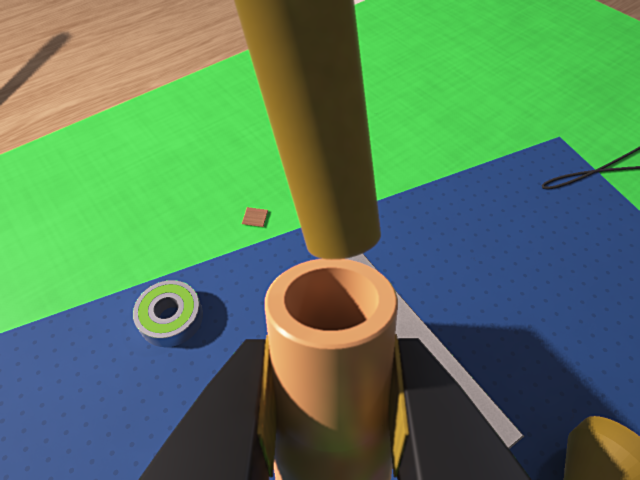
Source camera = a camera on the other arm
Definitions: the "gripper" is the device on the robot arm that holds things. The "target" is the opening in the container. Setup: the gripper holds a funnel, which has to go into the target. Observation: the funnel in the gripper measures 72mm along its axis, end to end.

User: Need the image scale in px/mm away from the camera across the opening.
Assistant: 4.4
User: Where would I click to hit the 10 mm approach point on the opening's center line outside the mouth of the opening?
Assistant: (330, 243)
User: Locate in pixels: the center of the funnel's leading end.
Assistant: (343, 239)
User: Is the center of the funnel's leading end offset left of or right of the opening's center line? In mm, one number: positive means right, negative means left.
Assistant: +2
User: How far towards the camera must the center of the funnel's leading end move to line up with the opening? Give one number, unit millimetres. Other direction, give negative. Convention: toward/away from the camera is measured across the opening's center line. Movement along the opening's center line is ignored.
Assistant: -1
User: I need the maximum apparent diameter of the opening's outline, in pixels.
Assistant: 95 px
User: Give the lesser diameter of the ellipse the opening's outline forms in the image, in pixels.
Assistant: 63 px
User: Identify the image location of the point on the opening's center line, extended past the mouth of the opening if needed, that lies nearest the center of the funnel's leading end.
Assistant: (330, 236)
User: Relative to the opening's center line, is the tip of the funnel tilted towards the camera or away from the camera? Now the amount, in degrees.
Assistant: towards, 5°
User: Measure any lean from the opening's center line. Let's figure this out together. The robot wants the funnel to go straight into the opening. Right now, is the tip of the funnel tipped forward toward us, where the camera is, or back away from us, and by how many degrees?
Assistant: Forward toward us, 5 degrees.
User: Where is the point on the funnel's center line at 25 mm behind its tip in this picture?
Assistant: (305, 50)
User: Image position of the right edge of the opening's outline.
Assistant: (378, 296)
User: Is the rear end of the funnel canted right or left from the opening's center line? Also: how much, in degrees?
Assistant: left, 10°
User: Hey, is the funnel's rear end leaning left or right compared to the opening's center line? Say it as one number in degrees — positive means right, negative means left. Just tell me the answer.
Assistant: -10
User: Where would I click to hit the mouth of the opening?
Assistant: (331, 296)
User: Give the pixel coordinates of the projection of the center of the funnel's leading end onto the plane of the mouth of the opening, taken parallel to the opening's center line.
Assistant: (343, 299)
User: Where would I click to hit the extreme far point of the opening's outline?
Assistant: (331, 267)
